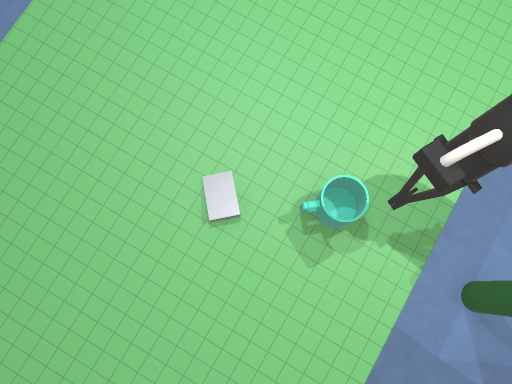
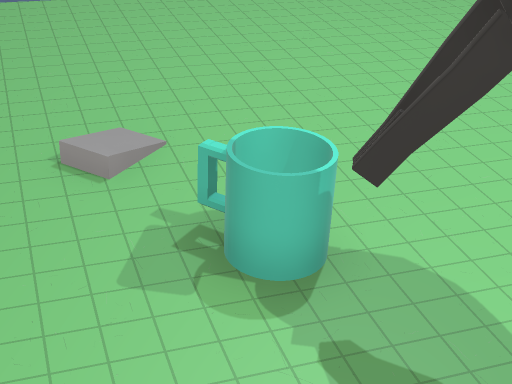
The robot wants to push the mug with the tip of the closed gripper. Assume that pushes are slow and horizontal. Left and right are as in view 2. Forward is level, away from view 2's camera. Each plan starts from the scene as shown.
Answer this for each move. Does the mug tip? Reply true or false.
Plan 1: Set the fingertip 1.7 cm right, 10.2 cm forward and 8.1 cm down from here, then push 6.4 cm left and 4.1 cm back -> false
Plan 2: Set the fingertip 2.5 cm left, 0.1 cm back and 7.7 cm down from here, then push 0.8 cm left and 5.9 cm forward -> false
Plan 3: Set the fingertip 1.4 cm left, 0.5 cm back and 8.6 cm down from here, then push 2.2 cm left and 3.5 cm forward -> false
